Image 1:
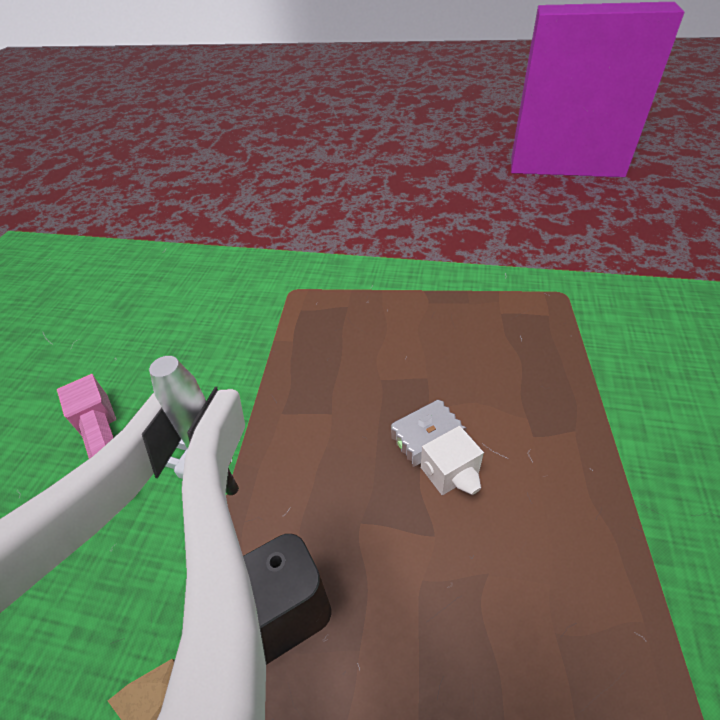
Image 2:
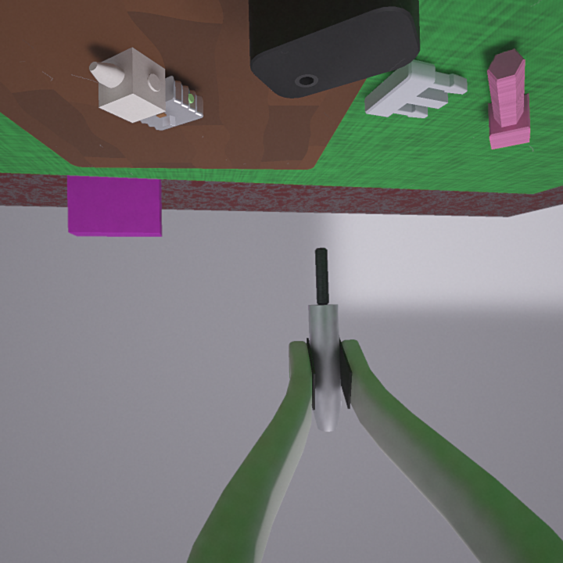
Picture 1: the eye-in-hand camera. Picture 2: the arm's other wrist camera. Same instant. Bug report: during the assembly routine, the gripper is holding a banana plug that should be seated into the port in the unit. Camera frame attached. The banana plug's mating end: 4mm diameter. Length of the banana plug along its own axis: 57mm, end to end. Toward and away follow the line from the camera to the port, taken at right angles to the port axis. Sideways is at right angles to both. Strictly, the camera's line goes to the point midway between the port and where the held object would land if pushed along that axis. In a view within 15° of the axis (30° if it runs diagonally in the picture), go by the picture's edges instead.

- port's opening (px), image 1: (275, 561)
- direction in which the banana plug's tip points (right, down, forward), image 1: [0.07, 0.68, 0.73]
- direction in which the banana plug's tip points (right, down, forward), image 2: [-0.03, -1.00, 0.02]
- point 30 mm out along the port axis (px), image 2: (309, 176)
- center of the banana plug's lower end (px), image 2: (321, 248)
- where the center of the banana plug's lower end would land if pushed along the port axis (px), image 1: (267, 555)
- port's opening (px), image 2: (306, 80)

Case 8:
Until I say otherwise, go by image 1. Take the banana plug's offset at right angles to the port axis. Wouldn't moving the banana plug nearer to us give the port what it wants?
Yes

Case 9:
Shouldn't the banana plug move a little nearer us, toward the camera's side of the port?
Yes
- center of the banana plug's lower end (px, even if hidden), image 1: (232, 490)
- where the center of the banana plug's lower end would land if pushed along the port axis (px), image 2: (316, 85)
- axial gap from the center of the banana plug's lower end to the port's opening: 0.0523 m

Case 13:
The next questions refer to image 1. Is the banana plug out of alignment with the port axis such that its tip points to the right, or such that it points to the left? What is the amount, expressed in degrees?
0°
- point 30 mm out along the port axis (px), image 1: (258, 528)

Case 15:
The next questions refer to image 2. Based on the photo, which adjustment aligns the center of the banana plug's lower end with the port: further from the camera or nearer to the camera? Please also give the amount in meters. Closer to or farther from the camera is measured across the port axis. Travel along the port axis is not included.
0.0028 m nearer
